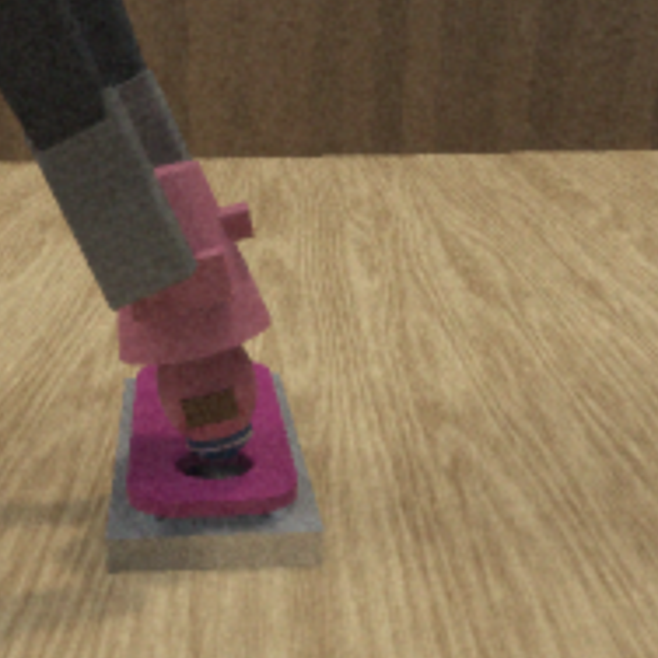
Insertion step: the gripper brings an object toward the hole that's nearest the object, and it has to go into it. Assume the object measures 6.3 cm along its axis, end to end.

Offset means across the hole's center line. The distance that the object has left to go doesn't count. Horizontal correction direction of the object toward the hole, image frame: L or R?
L
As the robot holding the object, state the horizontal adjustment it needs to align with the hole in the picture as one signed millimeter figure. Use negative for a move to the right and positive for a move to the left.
+2.1 mm
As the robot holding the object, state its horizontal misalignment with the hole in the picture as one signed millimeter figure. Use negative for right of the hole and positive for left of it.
-2.1 mm
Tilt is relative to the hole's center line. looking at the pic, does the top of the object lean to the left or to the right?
left
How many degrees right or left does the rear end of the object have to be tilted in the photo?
12° right.
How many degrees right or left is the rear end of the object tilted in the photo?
12° left.
